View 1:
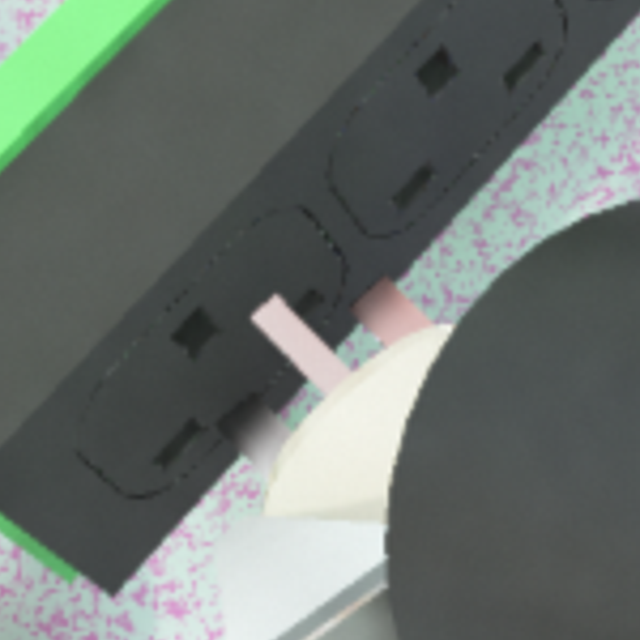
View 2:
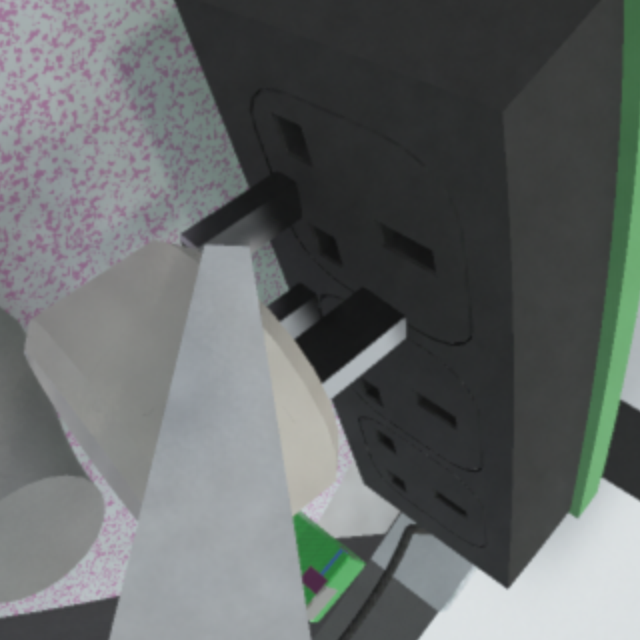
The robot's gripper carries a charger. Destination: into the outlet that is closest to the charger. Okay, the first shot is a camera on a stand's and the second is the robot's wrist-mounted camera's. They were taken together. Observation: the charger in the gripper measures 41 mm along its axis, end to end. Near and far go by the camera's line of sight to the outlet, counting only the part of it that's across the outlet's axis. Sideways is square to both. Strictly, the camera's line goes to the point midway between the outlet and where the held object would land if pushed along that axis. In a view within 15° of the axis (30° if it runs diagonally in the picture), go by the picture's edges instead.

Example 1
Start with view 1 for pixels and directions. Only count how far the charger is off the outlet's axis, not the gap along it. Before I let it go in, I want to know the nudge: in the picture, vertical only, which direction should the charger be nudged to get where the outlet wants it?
Down

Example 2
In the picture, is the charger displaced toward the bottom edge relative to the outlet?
No

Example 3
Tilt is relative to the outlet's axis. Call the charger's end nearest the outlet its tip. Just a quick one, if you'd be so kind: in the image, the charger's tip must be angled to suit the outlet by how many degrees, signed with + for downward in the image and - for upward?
+8°

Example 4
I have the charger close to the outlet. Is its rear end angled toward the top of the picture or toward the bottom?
Bottom

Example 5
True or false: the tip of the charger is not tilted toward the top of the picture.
False
